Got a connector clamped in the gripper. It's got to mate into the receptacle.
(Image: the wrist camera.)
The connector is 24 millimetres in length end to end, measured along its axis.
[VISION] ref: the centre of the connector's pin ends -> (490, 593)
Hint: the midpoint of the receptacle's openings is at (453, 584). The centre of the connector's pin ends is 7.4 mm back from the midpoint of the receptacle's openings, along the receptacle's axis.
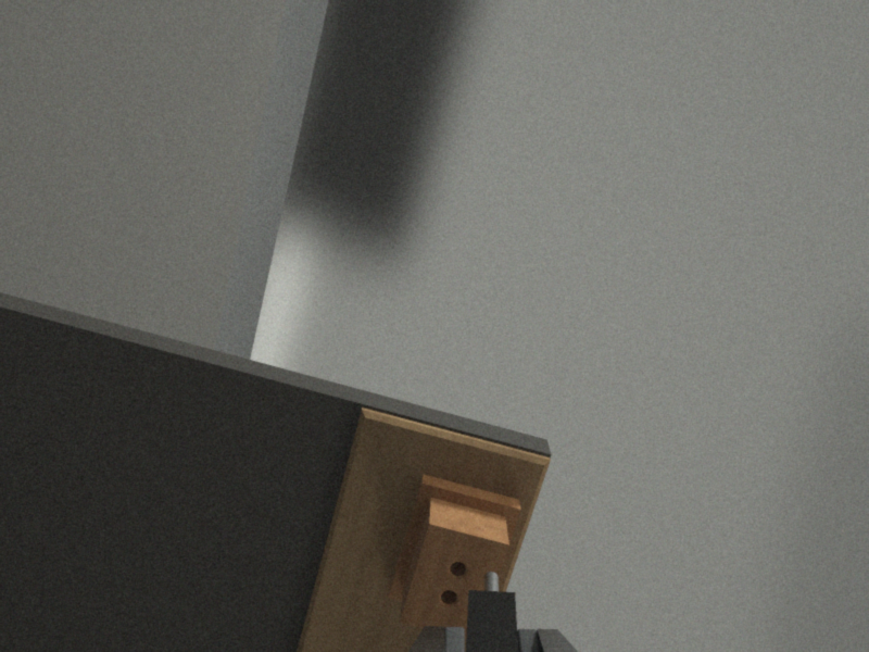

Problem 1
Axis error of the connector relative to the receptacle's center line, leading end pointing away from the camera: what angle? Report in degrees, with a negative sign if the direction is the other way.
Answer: 0
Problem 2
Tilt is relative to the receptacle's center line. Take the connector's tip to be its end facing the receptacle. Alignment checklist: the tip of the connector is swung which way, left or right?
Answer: right
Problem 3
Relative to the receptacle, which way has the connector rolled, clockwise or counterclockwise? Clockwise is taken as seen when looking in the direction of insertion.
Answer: counterclockwise
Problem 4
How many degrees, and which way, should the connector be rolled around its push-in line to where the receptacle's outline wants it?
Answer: 15° clockwise.
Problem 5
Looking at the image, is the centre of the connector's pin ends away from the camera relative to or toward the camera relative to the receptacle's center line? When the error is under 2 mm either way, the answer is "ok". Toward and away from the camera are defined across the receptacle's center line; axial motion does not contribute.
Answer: toward
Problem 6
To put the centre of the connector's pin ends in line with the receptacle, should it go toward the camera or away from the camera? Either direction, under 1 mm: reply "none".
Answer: away
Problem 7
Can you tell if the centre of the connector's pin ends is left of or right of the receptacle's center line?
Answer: right
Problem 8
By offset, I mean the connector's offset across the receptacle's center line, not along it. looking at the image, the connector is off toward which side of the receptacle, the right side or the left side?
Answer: the right side
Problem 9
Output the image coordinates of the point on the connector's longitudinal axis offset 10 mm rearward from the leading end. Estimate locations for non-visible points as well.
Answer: (490, 638)
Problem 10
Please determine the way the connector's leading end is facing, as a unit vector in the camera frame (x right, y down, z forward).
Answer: [0.07, -0.24, 0.97]
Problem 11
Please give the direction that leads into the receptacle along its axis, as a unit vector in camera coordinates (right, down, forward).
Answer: [0.02, -0.24, 0.97]
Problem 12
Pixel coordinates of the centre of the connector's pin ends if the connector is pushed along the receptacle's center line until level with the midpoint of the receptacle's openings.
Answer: (488, 565)
